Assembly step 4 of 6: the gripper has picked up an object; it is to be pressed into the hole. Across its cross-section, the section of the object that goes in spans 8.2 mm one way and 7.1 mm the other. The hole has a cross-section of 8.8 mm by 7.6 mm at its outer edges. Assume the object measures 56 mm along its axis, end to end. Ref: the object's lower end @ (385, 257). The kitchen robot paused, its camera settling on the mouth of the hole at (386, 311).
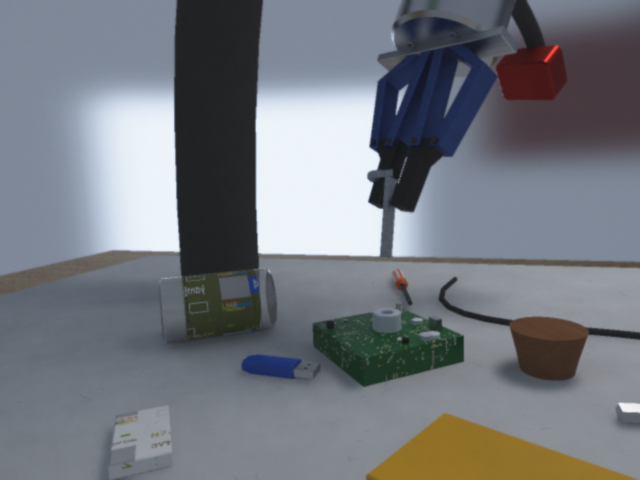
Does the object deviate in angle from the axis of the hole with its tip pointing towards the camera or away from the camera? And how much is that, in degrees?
towards, 10.7 deg
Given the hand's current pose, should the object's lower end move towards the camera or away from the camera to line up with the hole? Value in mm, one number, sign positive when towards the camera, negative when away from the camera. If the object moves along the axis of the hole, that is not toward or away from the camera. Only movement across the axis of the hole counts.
+0.9
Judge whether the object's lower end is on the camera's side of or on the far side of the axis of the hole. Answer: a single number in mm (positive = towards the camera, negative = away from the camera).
-0.9
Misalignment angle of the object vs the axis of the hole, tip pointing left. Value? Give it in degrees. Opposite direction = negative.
+5.2
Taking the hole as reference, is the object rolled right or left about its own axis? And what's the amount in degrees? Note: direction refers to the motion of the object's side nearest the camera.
Hard to tell from this view: somewhere between 1.0 deg left and 35.0 deg right. I'd look again from closer, or from another side.
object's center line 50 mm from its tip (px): (391, 177)
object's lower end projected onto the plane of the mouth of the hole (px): (387, 311)
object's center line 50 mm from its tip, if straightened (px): (384, 176)
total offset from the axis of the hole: 0.9 mm
